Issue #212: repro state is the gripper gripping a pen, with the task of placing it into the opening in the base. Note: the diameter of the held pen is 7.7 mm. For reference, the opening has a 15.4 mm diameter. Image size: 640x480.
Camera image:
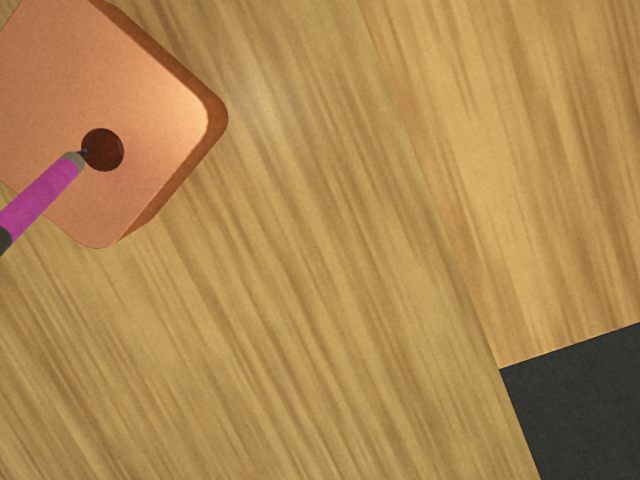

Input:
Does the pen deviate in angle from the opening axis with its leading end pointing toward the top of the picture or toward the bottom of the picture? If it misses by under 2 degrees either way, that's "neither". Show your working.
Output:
Leading end at [85, 150]
50 mm back along its center line: [15, 218]
If it were straight, that would be at [0, 164]
The difference has a component of 57.0 px toward the bottom of the picture
At about 3.91 px/mm, that's 57.0 / 3.91 = 14.6 mm
Its tail end leans asin(14.6 / 50) = 17° that way, so its leading end points toward the top of the picture
=> up
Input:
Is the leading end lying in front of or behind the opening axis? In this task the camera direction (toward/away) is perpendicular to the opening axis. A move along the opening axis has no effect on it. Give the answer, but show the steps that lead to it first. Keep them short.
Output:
Leading end at [85, 150], opening at [102, 150]
Gap along the axis ≈ 3.2 mm
Pushed straight in, it lands at [89, 149]
Its miss has a component of 12.2 px away from the viewer
Scale that way ≈ 2.78 px/mm
Offset = 12.2 / 2.78 = 4.4 mm
=> behind
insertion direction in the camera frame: [0.01, -0.23, 0.97]
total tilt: 17 degrees
